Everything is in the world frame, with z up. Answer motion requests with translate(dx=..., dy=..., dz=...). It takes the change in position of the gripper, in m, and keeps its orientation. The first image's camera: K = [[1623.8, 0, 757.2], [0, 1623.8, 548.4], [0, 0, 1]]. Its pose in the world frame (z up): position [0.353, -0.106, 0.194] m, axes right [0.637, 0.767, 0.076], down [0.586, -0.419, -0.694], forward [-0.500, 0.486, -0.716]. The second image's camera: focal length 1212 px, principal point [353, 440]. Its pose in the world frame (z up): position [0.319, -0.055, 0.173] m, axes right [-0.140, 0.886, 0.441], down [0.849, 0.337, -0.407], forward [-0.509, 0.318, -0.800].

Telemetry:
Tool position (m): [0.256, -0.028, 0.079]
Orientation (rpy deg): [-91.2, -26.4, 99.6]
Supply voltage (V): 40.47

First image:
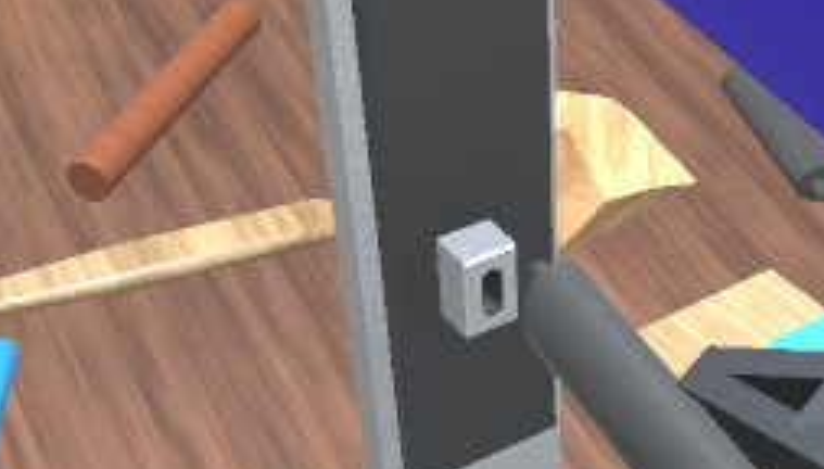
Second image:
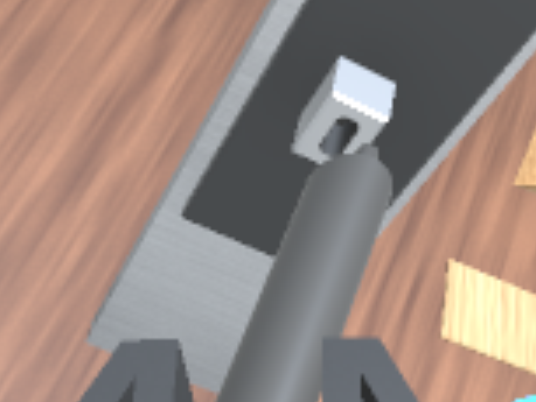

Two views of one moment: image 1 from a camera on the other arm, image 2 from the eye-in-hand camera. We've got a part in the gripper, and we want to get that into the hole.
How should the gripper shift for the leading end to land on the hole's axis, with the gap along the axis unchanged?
translate(dx=0.000, dy=-0.001, dz=-0.006)
